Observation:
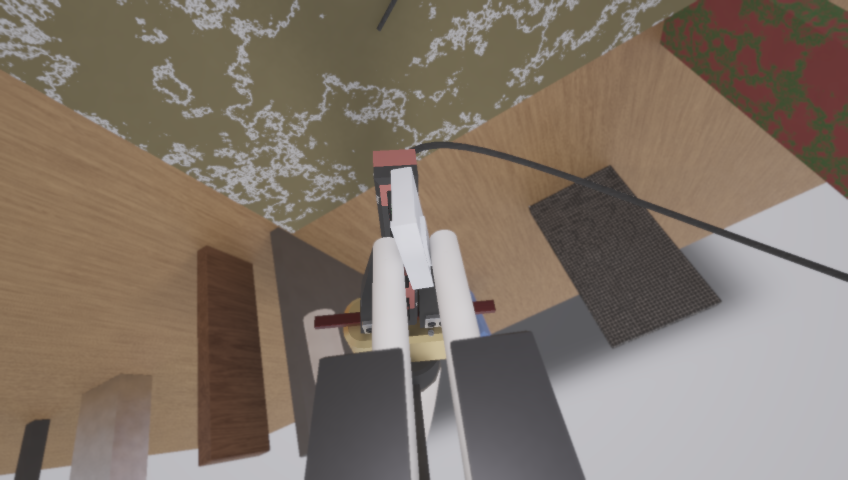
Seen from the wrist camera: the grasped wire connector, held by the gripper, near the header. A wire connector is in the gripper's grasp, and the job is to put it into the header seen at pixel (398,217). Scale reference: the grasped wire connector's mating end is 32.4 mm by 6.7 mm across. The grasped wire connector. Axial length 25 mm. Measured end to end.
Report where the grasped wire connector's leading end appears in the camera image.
(410, 203)
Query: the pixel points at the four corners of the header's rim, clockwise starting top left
(386, 190), (406, 189), (407, 240), (391, 241)
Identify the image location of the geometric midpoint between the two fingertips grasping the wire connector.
(415, 246)
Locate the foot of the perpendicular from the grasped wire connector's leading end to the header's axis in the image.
(399, 239)
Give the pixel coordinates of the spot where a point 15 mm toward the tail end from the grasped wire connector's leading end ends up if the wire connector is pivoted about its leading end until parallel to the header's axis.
(413, 237)
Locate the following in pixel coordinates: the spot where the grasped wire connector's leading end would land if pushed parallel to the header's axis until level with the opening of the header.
(407, 181)
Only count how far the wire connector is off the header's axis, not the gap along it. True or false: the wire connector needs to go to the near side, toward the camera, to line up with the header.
False
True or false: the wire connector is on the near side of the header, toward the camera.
True
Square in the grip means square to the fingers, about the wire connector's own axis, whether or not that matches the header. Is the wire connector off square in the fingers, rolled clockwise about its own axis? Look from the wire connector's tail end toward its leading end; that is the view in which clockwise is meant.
No
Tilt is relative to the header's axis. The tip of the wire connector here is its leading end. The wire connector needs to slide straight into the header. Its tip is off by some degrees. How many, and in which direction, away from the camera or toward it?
2.9 degrees, away from the camera.
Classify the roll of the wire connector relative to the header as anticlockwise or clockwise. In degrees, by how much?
9.9 degrees anticlockwise
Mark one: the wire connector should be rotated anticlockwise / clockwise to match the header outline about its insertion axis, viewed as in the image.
clockwise
